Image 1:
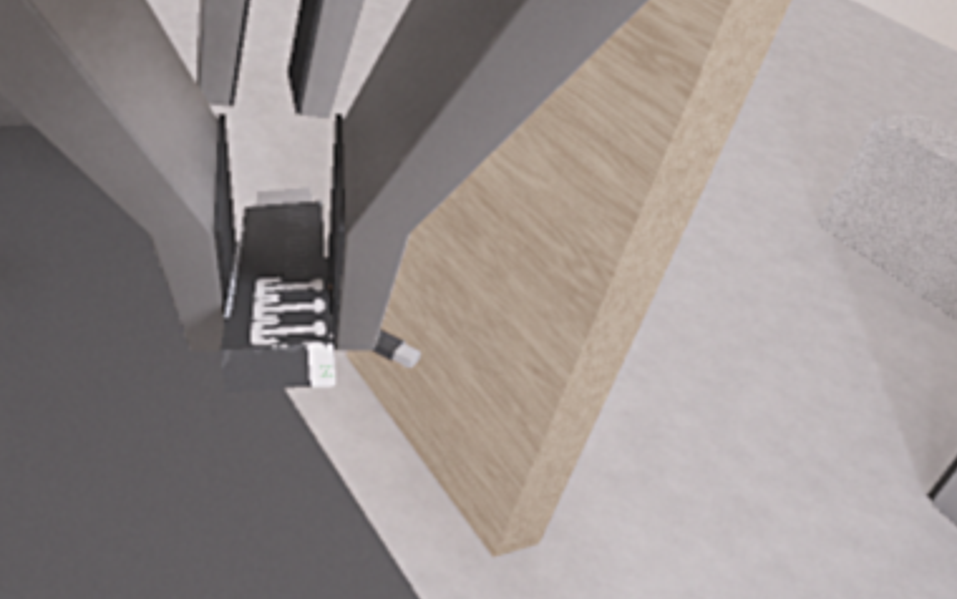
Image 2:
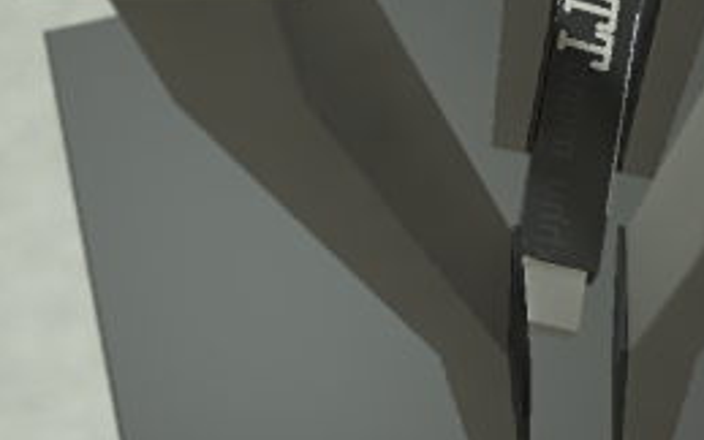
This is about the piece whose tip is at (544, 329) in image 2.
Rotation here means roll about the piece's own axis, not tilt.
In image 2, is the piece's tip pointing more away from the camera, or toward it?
Toward
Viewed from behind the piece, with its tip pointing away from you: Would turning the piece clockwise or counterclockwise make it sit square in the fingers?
Clockwise
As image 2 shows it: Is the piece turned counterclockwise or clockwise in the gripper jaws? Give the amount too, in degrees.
5 degrees clockwise
